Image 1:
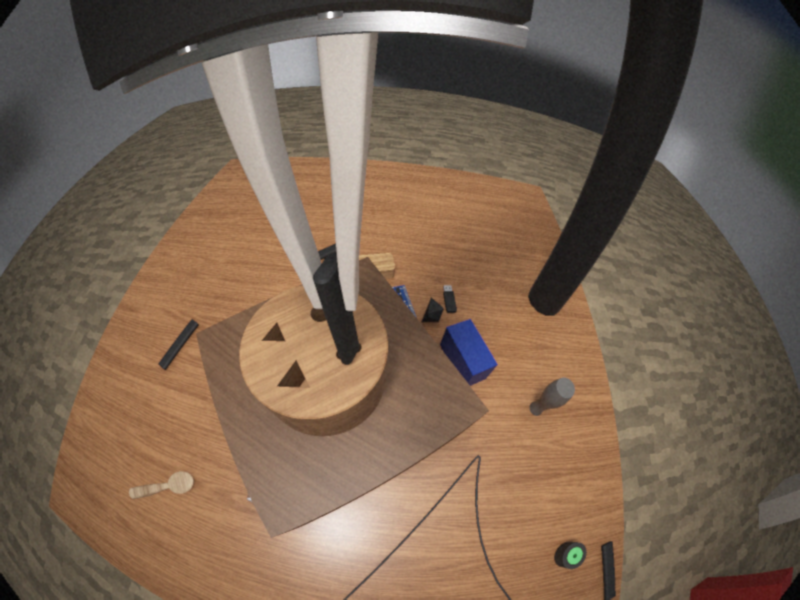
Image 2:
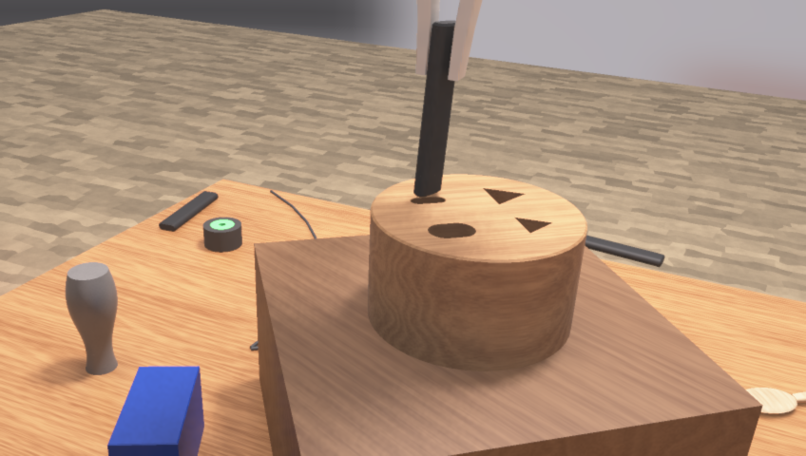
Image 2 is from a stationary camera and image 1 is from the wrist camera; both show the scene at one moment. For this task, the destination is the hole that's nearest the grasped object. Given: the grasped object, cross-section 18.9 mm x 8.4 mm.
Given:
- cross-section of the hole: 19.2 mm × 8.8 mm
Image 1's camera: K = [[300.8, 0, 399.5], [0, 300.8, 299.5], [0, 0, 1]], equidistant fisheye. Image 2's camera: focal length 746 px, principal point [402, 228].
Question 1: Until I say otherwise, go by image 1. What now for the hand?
Swing the grasped object's tail end 2.9° right, pivoting on its tip. Roll it 35.0° clockwise, as seen from its tail end. Move the grasped object 0.8 mm left and 3.8 mm farther from the camera. Then guide it straight in.
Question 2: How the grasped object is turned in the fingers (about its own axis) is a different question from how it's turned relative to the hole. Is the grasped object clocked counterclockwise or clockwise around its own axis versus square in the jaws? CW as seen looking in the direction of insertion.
Clockwise
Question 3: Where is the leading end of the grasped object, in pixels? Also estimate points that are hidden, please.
[350, 353]
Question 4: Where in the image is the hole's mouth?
[348, 350]
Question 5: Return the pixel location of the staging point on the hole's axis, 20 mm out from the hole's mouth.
[346, 336]
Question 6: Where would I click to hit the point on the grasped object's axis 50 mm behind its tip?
[339, 314]
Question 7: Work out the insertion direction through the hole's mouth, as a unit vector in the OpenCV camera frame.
[-0.07, 0.60, 0.80]
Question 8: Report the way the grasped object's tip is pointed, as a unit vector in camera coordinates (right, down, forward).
[-0.02, 0.58, 0.82]
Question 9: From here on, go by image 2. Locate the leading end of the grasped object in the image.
[427, 192]
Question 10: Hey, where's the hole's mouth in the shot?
[428, 200]
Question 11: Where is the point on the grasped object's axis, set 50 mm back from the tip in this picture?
[438, 101]
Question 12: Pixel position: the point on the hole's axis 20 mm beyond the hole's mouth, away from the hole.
[430, 164]
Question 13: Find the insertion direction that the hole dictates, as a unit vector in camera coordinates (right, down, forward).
[-0.05, 0.91, 0.41]
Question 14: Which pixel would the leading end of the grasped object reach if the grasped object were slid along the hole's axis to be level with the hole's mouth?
[426, 197]
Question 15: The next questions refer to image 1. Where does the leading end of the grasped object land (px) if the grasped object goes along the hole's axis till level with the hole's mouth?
[350, 355]
